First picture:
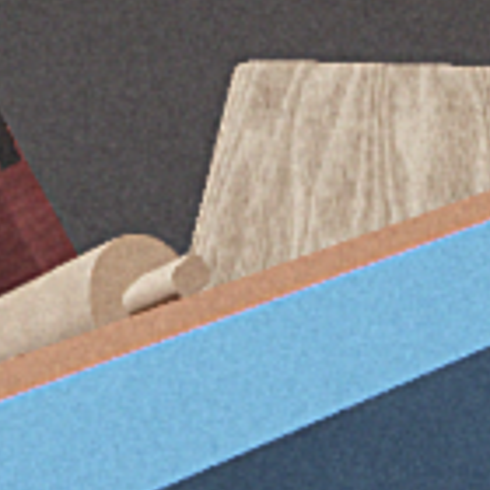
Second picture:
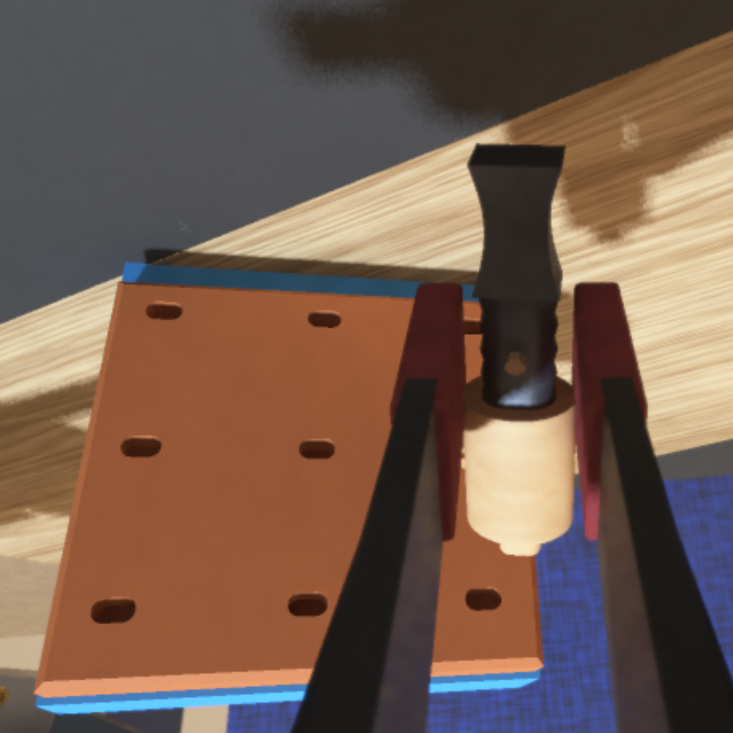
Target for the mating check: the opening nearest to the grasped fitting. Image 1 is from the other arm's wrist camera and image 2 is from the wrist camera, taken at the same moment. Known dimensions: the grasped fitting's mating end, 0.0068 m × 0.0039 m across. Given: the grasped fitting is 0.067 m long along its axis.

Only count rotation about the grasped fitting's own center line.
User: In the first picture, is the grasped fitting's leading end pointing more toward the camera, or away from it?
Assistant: toward

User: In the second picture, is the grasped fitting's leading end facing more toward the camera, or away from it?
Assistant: away
